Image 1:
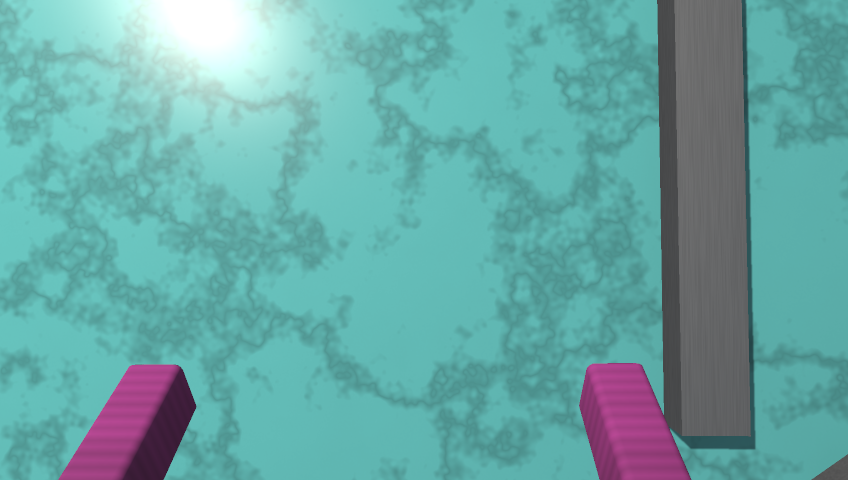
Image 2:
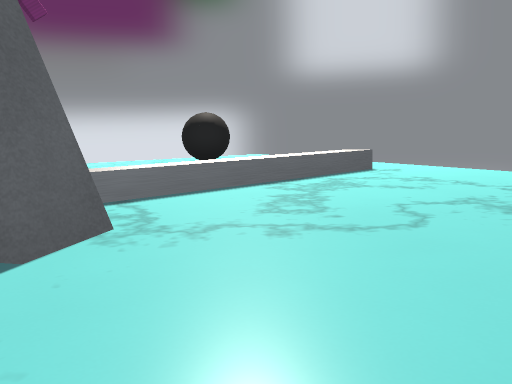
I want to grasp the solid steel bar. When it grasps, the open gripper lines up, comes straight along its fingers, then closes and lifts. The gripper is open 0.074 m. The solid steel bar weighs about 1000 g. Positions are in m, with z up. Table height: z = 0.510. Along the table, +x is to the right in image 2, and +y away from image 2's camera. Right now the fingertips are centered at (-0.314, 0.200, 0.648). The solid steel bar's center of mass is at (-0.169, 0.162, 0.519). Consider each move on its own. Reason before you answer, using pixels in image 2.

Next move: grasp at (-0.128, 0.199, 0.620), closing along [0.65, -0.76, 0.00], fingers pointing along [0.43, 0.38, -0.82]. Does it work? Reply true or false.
Open fingertips: (263, 43) and (332, 25)
Their height above the table: 0.110 m
Way in: clear.
Between the pads: nothing. They close 0.110 m short of it.
Answer: false

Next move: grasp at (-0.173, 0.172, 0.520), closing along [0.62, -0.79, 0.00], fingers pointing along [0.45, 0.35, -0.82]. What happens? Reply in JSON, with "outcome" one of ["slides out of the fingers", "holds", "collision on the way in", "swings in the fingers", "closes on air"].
Open fingertips: (214, 165) and (272, 169)
Their height above the table: 0.010 m
Way in: clear.
The fingers overlap it by 0.012 m from their tips.
Width at the pads: 0.026 m
Once gripped, the pads press on it head-on.
Weight: about 1000 g
Center of mass: (246, 170)
The pads can hold that.
Answer: {"outcome": "holds"}

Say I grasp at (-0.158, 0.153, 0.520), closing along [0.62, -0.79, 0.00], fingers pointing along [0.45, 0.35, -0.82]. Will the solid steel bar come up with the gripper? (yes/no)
Open fingertips: (231, 166) and (298, 171)
Their height above the table: 0.010 m
Way in: clear.
The fingers overlap it by 0.012 m from their tips.
Width at the pads: 0.027 m
Once gripped, the pads press on it head-on.
Weight: about 1000 g
Center of mass: (246, 170)
The pads can hold that.
Answer: yes

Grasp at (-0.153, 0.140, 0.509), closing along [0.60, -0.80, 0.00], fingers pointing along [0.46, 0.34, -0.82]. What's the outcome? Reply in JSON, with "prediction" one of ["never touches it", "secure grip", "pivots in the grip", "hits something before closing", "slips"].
Open fingertips: (239, 182) and (307, 191)
Their height above the table: -0.001 m
Way in: a finger hits the solid steel bar at (213, 160).
Answer: {"prediction": "hits something before closing"}

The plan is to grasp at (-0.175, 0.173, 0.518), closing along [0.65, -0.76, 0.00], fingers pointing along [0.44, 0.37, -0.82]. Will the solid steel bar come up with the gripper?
Open fingertips: (211, 168) and (272, 172)
Their height above the table: 0.008 m
Way in: clear.
The fingers overlap it by 0.015 m from their tips.
Width at the pads: 0.027 m
Once gripped, the pads press on it head-on.
Weight: about 1000 g
Center of mass: (246, 170)
The pads can hold that.
Answer: Yes.
